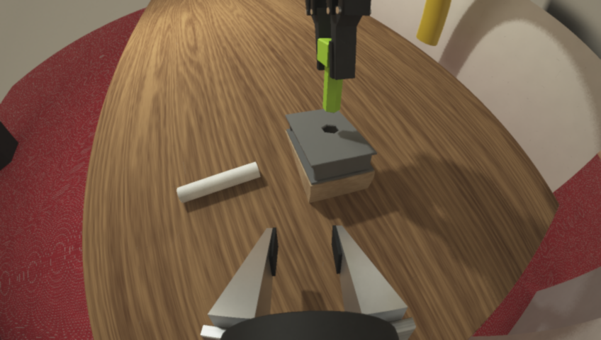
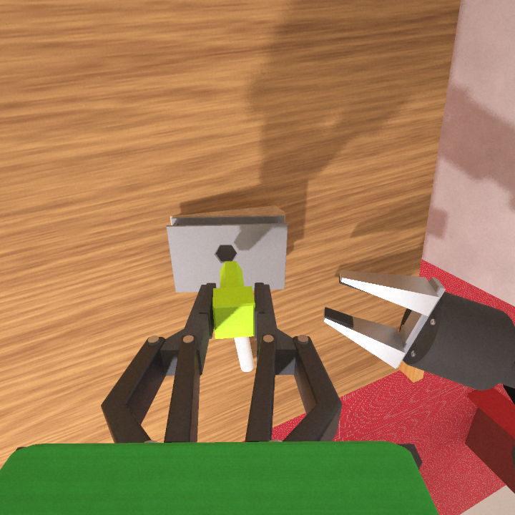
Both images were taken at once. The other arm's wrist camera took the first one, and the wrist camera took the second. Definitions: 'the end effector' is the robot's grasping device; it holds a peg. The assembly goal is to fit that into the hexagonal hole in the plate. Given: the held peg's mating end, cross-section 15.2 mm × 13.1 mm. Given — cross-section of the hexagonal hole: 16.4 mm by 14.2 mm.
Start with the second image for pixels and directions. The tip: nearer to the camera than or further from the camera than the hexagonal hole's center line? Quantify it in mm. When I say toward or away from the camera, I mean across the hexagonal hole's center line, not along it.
1.3 mm further
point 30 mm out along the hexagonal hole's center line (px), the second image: (224, 272)
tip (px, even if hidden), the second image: (230, 269)
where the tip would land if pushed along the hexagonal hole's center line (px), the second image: (231, 255)

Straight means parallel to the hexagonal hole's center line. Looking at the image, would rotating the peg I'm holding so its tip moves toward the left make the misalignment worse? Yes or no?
Yes

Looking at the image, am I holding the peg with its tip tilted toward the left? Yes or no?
Yes
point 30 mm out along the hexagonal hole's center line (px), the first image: (331, 98)
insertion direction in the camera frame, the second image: [-0.06, -0.44, 0.90]
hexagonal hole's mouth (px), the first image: (330, 128)
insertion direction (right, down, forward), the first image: [0.03, 0.76, 0.65]
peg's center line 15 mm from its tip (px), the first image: (332, 93)
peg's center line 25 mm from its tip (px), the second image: (232, 287)
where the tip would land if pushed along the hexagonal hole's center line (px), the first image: (330, 130)
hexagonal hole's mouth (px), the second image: (226, 253)
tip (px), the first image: (331, 109)
